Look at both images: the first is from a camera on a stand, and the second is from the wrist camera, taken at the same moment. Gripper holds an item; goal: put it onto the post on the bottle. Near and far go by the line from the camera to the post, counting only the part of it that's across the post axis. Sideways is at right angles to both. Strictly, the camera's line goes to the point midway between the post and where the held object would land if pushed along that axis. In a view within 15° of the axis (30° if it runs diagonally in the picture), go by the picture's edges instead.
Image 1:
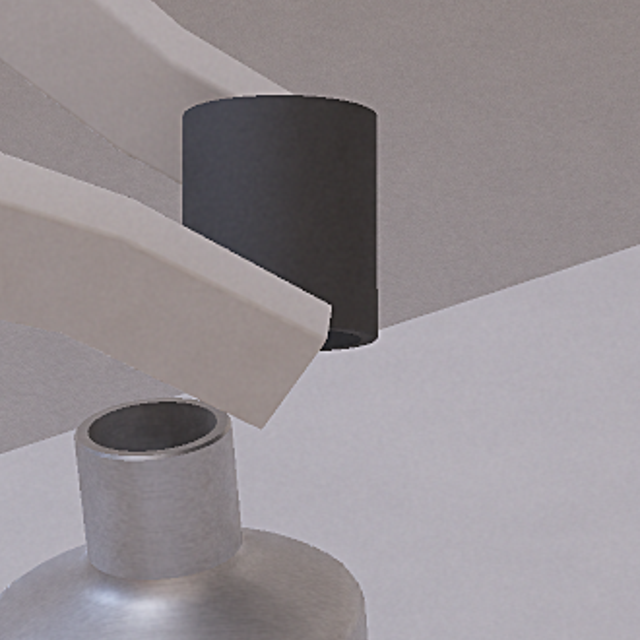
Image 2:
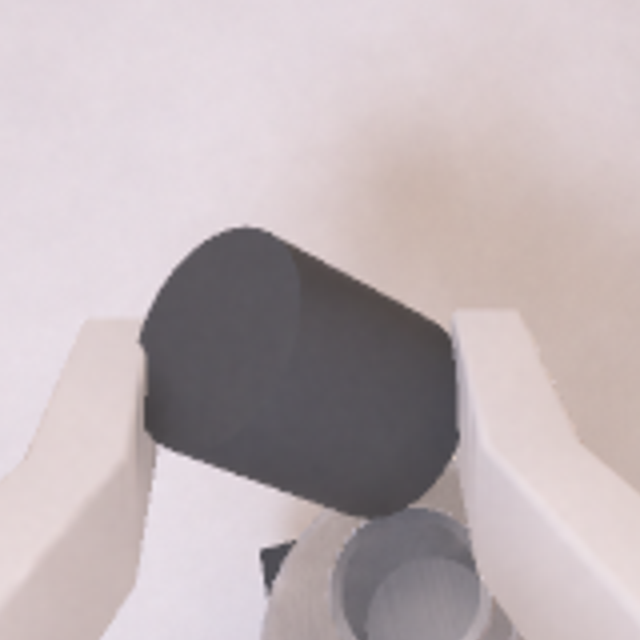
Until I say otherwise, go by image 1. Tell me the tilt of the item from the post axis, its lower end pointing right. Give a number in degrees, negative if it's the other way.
-5.5

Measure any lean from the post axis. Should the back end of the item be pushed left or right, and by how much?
Left, 5.5°
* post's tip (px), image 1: (152, 426)

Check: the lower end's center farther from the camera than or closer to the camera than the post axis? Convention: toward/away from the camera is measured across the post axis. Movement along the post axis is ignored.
closer
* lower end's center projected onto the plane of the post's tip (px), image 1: (287, 422)
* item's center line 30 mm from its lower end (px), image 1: (280, 125)
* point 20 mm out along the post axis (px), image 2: (382, 543)
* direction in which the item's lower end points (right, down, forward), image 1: [0.00, 0.99, -0.10]
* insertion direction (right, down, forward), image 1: [0.07, 0.92, 0.38]
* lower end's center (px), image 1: (280, 339)
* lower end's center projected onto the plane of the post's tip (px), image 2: (401, 447)
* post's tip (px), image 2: (410, 589)

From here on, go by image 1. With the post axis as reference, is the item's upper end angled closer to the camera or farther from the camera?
farther

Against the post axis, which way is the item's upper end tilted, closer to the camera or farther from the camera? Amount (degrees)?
farther, 28.3°
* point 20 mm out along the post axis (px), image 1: (138, 291)
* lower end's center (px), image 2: (385, 413)
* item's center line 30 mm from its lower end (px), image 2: (221, 339)
